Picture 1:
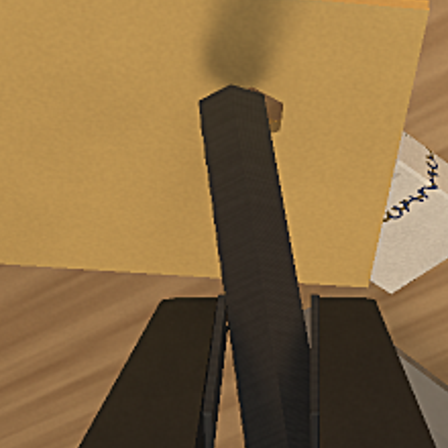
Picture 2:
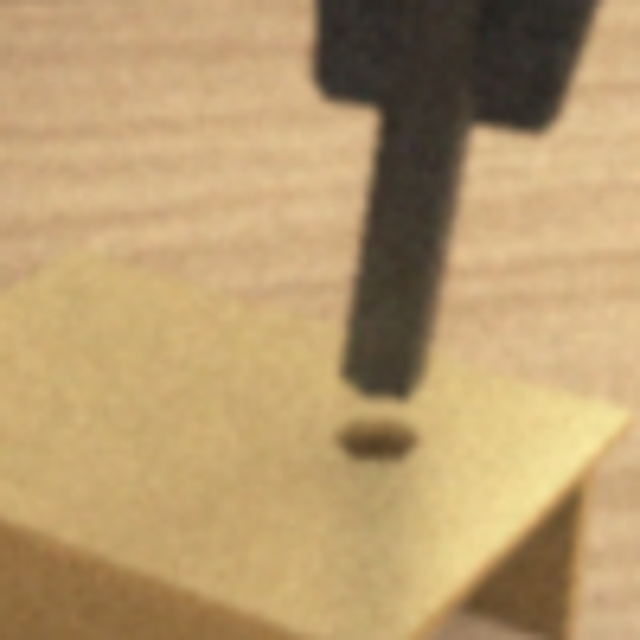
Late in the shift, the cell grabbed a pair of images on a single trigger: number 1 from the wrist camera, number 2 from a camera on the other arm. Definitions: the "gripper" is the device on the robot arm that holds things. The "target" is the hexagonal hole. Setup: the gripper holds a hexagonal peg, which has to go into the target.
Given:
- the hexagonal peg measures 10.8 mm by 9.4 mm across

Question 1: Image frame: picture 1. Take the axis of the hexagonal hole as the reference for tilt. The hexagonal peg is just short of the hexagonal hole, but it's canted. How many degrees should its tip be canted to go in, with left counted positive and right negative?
-9°
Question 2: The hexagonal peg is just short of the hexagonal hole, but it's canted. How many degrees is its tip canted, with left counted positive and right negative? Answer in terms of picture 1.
+9°
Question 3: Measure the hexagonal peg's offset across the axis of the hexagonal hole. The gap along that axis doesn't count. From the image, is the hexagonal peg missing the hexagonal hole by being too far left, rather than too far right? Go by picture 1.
Yes
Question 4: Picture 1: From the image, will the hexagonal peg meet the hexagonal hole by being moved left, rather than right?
No
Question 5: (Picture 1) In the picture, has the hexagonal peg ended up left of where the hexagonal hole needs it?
Yes
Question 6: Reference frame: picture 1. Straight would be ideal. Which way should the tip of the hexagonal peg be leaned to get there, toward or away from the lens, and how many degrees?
Away from the lens, 4°
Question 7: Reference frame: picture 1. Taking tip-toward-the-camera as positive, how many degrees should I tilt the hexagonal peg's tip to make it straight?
-4 degrees
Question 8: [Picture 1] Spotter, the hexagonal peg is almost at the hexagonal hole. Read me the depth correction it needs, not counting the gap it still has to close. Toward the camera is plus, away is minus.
-5.5 mm
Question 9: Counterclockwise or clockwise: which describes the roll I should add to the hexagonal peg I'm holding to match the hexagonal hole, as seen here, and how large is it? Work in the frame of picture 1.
Clockwise, 6°.
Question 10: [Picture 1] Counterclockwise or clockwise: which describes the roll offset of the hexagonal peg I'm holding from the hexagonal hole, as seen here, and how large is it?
Counterclockwise, 6°.
